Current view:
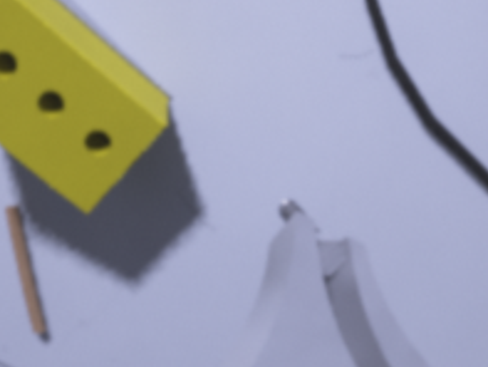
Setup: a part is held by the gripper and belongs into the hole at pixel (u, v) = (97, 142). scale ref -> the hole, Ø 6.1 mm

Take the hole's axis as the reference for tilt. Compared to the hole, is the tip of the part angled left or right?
Left.

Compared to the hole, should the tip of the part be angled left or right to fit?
Right.

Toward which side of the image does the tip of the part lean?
Left

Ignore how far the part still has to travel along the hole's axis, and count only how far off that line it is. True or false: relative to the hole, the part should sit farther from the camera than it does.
False

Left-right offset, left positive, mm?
-41 mm

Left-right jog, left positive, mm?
41 mm
